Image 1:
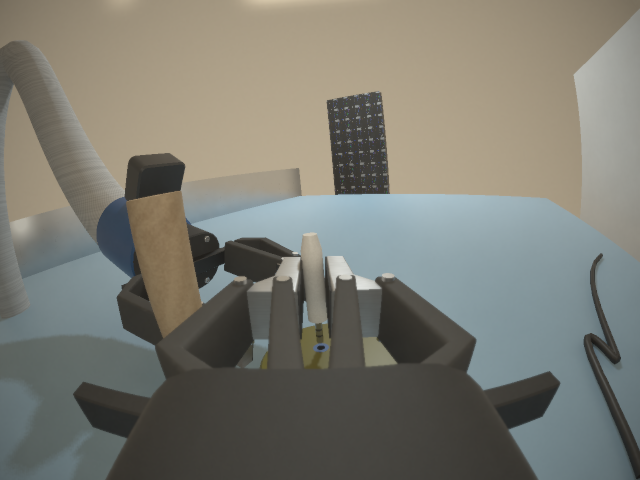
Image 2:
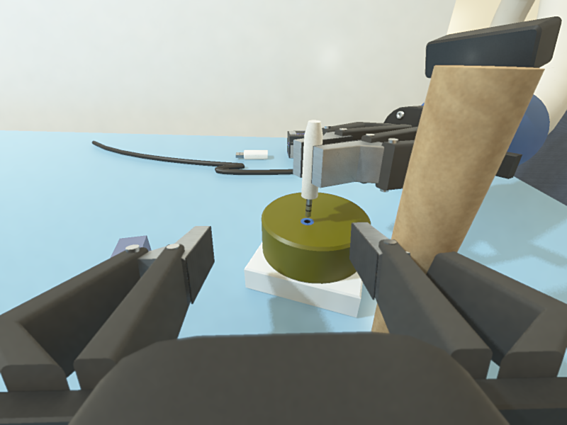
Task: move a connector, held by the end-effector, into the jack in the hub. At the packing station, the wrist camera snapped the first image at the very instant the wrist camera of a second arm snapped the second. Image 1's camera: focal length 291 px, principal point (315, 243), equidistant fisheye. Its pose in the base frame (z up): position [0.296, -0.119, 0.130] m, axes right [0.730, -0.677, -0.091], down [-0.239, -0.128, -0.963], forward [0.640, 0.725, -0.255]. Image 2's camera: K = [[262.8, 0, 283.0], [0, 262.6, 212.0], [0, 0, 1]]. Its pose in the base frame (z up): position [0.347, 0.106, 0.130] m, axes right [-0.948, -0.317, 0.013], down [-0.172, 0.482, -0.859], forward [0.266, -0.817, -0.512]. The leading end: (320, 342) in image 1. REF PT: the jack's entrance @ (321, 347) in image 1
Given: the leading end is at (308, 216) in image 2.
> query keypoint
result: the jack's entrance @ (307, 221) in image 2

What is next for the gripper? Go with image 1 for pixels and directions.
It's lined up and straight, so push it straight in.
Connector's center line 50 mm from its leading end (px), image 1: (310, 245)
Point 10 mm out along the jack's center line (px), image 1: (319, 331)
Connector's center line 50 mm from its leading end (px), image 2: (313, 131)
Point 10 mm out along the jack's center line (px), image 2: (308, 207)
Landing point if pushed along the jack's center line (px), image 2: (307, 221)
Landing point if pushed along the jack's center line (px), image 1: (320, 348)
